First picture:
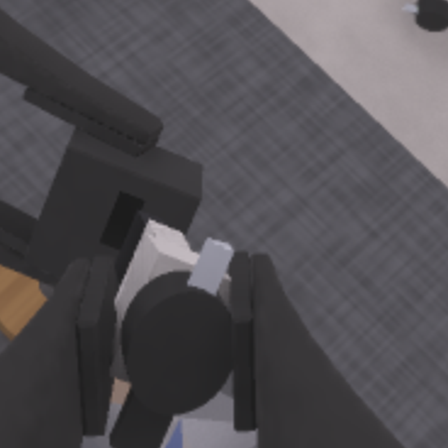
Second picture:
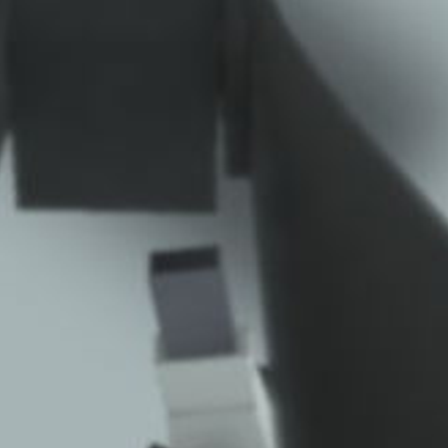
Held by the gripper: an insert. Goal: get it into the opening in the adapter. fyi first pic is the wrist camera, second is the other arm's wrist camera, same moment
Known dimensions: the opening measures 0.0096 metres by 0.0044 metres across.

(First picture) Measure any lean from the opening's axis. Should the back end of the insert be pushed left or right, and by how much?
Left, 7°

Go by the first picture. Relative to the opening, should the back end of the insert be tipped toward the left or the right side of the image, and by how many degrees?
Toward the left side, 7 degrees

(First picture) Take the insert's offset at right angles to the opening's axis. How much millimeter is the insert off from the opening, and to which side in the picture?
3 mm to the right

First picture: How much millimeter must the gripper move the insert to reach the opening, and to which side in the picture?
3 mm to the left

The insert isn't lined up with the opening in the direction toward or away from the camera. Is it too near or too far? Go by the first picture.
Too near

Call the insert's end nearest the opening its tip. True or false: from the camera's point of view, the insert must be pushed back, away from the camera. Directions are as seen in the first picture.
True

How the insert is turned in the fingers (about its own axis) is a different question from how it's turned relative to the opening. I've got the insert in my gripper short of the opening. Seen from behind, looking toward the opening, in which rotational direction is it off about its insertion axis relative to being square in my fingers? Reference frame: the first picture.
Clockwise

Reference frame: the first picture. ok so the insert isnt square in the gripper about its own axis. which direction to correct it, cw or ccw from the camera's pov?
ccw

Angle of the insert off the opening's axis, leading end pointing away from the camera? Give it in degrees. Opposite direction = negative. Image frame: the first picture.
7

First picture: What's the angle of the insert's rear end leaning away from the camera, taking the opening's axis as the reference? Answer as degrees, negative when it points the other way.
-7

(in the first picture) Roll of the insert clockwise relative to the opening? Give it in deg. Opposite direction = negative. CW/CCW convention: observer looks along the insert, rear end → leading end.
1
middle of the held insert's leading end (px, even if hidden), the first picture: [138, 242]
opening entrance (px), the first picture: [122, 221]
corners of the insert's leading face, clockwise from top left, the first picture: [137, 210], [161, 219], [138, 273], [114, 264]
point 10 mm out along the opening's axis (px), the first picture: [117, 240]
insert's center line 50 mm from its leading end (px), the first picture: [177, 342]
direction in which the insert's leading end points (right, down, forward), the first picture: [-0.16, -0.21, 0.96]
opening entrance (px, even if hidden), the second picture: [146, 143]
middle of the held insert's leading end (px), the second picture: [183, 259]
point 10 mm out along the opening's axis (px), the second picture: [148, 211]
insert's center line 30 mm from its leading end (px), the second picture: [216, 415]
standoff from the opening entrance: 19 mm
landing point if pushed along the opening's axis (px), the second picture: [182, 131]
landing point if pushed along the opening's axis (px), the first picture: [144, 205]

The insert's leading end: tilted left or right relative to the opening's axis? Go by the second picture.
left

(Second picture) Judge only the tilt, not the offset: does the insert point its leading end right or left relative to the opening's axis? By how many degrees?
left, 8°

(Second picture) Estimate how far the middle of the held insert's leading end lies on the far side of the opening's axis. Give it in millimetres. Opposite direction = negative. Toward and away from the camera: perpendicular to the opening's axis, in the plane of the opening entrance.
2
